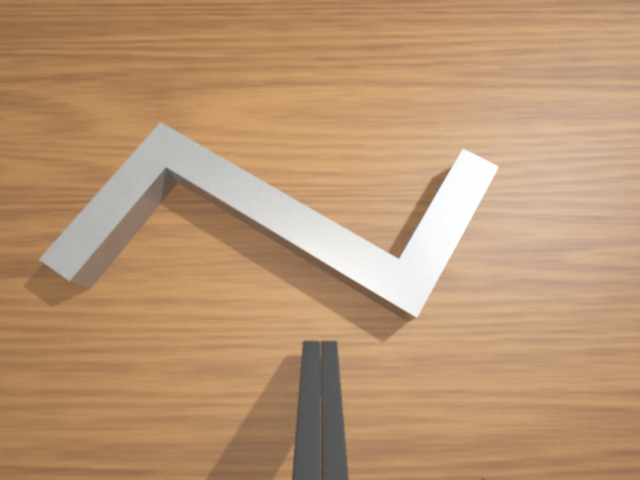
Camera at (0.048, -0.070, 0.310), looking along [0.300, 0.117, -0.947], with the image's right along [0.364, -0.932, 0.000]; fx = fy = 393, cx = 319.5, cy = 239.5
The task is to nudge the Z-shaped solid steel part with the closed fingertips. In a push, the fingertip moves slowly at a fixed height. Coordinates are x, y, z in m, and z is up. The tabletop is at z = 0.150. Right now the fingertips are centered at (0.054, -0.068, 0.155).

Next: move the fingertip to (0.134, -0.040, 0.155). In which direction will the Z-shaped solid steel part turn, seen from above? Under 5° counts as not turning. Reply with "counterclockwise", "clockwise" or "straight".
counterclockwise
